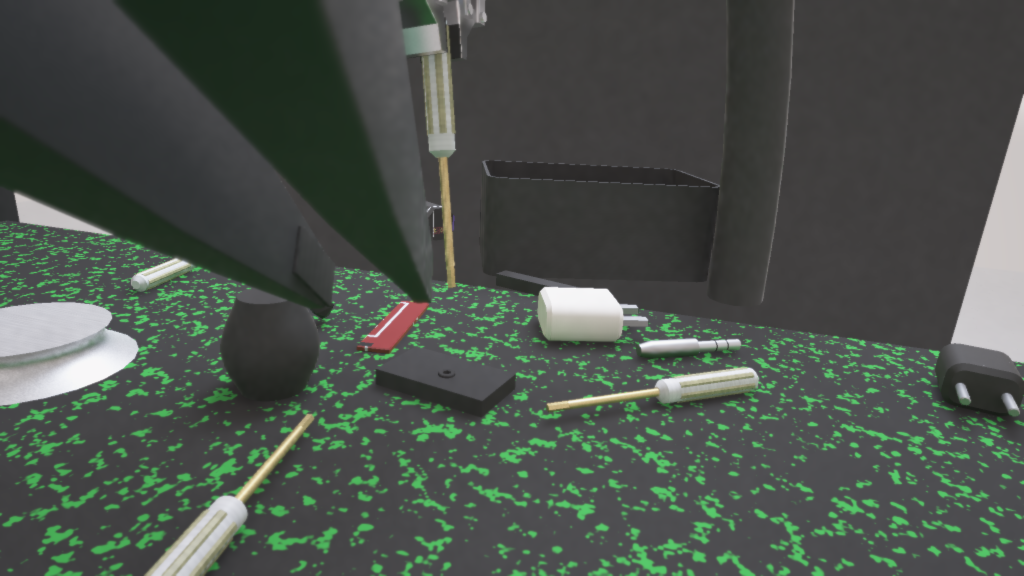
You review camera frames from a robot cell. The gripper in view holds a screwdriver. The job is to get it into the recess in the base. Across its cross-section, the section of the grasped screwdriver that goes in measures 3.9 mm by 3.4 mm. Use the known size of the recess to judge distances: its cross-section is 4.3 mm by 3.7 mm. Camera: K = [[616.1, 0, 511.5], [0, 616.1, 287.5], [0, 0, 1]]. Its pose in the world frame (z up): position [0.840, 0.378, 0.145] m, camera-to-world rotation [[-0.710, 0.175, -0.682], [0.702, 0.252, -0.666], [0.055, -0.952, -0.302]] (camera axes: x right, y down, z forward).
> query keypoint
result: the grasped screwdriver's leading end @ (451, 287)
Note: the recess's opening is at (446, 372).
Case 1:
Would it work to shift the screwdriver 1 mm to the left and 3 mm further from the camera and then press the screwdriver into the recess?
Not yet. Tilt the screwdriver's rear end 5° to the right and 9° nearer to the camera, pivoting on its tip. Roll it 6° clockwise, as seen from its rear end. Then make that move, and slide it straight in.

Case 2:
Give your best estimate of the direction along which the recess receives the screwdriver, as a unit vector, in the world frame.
[0.00, 0.00, -1.00]

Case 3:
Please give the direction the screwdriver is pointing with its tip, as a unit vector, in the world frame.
[0.02, 0.17, -0.98]

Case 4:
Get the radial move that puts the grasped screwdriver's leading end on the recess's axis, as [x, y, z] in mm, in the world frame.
[-0.8, -3.0, 0.0]

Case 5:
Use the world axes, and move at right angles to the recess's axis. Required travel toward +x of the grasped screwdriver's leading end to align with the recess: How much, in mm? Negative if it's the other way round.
-1
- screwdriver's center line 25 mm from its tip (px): (448, 233)
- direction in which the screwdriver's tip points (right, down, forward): [0.05, 0.98, 0.17]
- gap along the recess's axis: 44 mm
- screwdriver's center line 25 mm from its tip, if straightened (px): (453, 234)
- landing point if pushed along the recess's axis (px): (449, 374)
